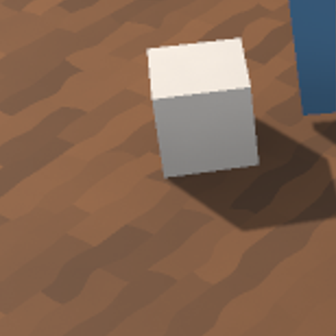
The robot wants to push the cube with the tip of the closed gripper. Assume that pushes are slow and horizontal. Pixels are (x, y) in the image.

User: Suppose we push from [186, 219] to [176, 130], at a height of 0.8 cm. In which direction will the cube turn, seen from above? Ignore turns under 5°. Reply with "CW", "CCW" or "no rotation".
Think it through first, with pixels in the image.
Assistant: In the image, it goes mostly up.
The center of mass is at [203, 106]. Projected to the push's height, it's at [205, 127].
The push's line passes left of the center of mass.
Pushing up, left of the center of mass, turns it clockwise.
Answer: CW
